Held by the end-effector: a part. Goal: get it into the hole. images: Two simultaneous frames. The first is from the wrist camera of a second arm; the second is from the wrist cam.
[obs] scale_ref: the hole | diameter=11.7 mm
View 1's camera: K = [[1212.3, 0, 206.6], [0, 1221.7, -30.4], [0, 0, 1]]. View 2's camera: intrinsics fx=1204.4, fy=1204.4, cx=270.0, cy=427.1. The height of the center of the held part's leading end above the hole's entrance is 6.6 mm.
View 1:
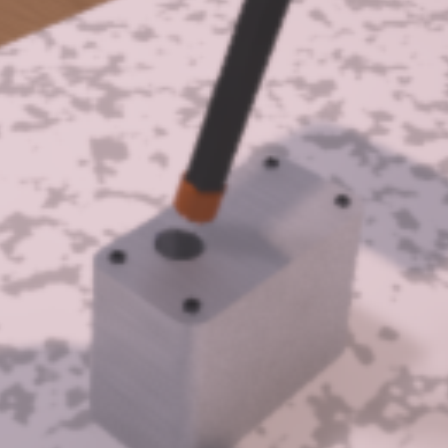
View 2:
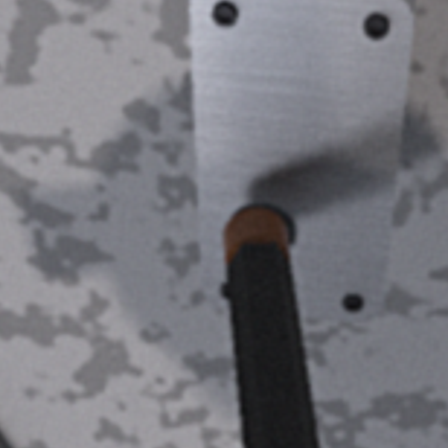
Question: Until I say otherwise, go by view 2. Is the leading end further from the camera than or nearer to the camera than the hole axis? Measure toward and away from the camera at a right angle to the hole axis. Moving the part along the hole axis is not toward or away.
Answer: nearer
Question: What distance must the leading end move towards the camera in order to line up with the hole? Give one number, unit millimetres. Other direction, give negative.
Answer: -5
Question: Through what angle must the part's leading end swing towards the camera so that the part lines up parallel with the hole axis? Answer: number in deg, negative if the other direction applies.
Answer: 5.8
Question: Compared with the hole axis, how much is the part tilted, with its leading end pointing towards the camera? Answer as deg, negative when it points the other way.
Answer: -5.8
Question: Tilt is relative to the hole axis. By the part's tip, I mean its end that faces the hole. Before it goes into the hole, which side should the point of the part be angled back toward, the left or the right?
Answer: It should be angled back toward the right.
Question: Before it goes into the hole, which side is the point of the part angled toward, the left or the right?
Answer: It's angled toward the left.
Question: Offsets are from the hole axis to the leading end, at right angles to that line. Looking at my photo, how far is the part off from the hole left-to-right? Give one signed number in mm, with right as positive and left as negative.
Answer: -1 mm
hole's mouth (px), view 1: (179, 243)
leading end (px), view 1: (194, 209)
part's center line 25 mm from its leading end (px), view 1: (223, 127)
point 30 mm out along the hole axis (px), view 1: (186, 133)
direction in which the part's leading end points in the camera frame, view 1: [-0.26, 0.83, 0.48]
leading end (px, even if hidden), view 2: (254, 231)
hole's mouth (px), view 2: (262, 231)
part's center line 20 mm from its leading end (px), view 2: (263, 306)
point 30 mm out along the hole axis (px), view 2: (237, 350)
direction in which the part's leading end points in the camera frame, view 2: [-0.08, -0.70, 0.70]
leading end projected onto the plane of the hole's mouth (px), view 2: (259, 207)
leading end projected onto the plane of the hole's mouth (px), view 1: (192, 232)
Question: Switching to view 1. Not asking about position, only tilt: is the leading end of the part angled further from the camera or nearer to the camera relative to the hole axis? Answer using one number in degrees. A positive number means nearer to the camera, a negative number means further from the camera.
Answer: -5.2
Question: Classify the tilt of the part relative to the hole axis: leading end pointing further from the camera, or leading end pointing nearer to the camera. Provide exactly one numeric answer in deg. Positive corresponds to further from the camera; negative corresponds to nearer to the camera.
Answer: 5.2
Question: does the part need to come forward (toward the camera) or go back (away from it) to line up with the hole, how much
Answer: forward, 4 mm
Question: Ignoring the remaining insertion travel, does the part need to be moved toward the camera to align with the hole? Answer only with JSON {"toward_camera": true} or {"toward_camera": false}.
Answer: {"toward_camera": true}
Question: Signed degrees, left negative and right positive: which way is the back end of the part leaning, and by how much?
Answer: +11.9°
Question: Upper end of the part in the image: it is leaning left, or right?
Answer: right
